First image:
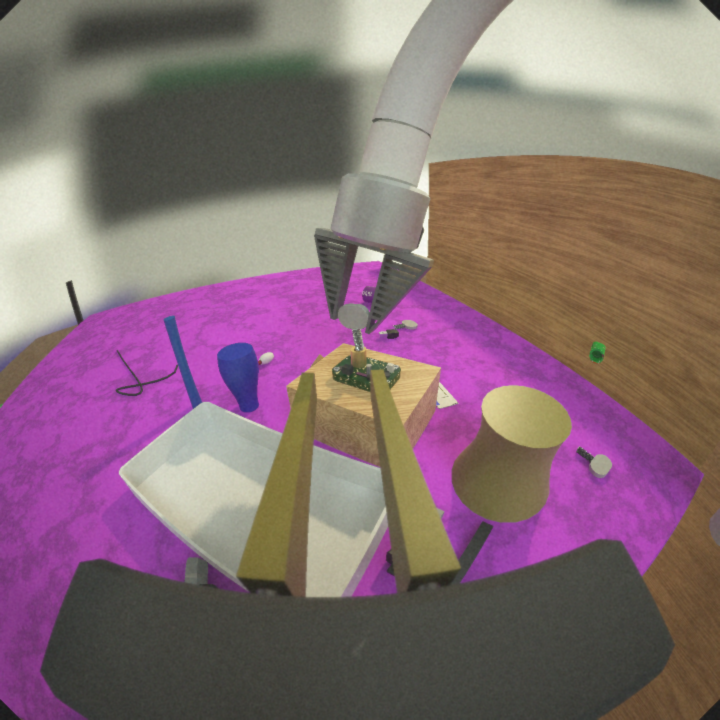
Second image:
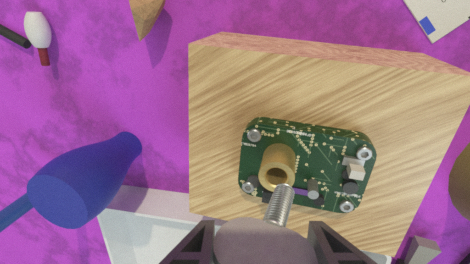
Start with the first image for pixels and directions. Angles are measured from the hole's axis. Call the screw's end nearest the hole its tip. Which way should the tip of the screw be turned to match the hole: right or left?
Left

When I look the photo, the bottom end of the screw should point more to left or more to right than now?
left

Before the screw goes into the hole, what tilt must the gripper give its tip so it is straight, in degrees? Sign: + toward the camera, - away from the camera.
-3°

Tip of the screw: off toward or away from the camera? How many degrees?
Toward, 3°

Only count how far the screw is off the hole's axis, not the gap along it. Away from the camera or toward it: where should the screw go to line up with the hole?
Away from it

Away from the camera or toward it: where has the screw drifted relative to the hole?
Toward it

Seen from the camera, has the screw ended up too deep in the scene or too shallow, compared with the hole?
Too shallow

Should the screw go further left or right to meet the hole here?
left

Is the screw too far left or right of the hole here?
right

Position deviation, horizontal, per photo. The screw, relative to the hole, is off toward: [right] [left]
Right
